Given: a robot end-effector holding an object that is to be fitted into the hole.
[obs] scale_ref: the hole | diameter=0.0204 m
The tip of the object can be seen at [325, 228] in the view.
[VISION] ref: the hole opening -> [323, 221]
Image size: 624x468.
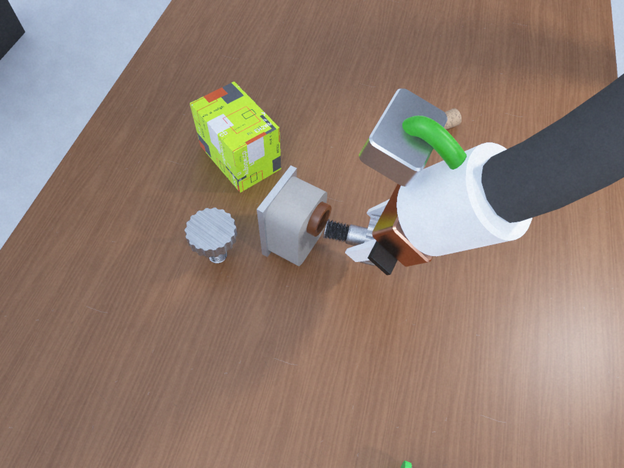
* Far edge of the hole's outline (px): [325, 222]
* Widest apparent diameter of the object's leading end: 19 px
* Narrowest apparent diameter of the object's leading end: 2 px
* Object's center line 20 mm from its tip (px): [346, 233]
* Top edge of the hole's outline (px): [328, 211]
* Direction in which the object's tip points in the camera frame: [-0.96, -0.23, 0.13]
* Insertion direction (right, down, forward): [-0.86, -0.44, 0.24]
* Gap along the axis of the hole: 0.34 cm
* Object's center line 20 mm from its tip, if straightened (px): [344, 237]
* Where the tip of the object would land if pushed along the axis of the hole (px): [322, 226]
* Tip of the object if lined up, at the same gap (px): [326, 222]
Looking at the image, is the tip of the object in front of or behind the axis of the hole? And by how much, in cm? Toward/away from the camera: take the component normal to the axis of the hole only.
Unclear from this view: probably between 0.60 cm behind and 2.40 cm behind. I'd look again from closer, or from another side.
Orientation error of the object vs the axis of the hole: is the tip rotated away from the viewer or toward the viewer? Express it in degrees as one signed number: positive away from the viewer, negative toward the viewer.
-7
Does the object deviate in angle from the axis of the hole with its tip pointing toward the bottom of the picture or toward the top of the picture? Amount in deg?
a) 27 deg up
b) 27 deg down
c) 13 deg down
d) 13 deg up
c
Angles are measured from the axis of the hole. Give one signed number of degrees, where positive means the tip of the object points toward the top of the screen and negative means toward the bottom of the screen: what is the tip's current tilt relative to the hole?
-13
